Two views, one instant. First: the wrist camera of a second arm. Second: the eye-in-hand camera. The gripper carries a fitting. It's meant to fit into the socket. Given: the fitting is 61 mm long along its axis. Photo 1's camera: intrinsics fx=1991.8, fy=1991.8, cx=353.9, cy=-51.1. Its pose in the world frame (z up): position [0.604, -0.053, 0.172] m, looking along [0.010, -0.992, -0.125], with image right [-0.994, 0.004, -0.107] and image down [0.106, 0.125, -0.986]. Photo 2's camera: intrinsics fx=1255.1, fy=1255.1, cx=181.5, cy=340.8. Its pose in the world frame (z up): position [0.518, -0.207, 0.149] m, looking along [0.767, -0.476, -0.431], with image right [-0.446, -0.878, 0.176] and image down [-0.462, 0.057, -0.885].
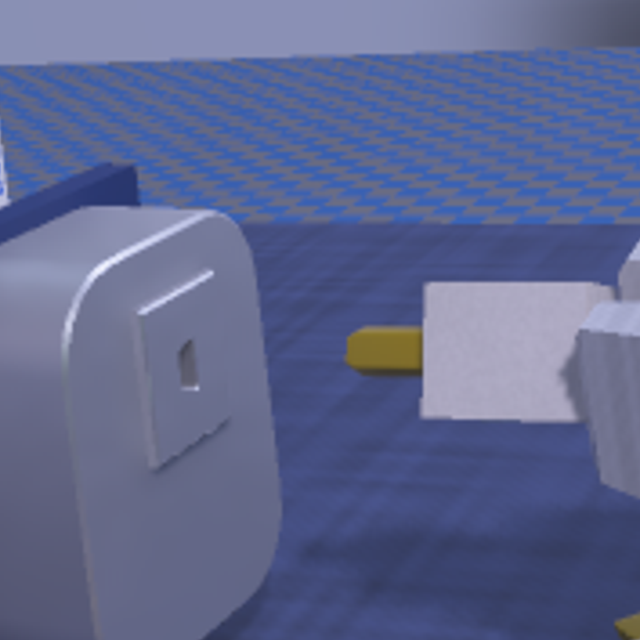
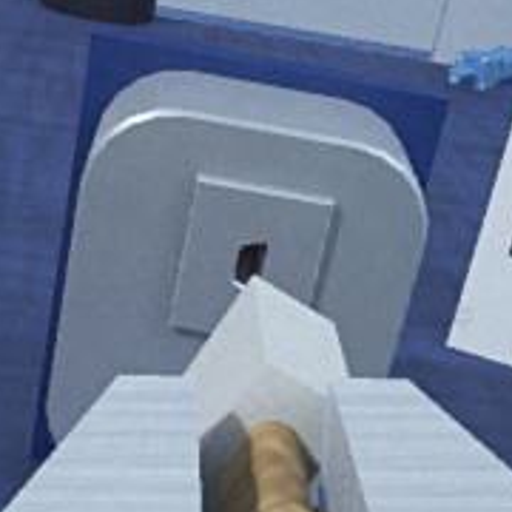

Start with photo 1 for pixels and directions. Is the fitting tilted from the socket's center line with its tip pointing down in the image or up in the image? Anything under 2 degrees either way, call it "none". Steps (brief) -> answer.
Tip at [350, 351]
20 mm back along its center line: [510, 352]
If it were straight, that would be at [510, 363]
The difference has a component of 10.8 px up in the image
At about 9.37 px/mm, that's 10.8 / 9.37 = 1.2 mm
Its tail end leans asin(1.2 / 20) = 3° that way, so its tip points down in the image
So: Down

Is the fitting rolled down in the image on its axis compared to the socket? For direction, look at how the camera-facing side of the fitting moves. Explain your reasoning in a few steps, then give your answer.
Across its tip, its midline runs from [349, 369] to [351, 333]
Matched to the socket, that would run from [353, 368] to [347, 334]
So it's rolled about 22° up in the image
So: No

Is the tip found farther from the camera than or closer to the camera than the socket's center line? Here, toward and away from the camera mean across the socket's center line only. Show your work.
Photo 1: tip at [350, 351], socket at [188, 367]
Photo 2: tip at [243, 315], socket at [249, 266]
Let g be the gap along the axis, d the offset away from photo 1's camera, and s the offset downward in photo 1
s ≈ -3.3 mm
In photo 1 it looks 18.1 mm out along the axis: 0.83 g + 0.55 d = 18.1
In photo 2 it looks -0.8 mm across the axis (right is positive): 0.82 d - 0.58 s = -0.8
Solving: g = 24.0 mm, d = -3.3 mm
So: Closer

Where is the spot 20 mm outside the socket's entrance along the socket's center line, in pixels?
[332, 379]

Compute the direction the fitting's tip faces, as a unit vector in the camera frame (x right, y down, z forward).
[-0.87, 0.09, 0.48]

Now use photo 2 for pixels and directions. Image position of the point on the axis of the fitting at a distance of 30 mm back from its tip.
[259, 459]

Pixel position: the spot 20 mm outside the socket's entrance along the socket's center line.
[252, 340]

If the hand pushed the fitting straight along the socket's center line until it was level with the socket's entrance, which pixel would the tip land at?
[241, 230]

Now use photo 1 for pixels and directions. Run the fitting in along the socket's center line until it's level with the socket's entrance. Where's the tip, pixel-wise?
[175, 337]
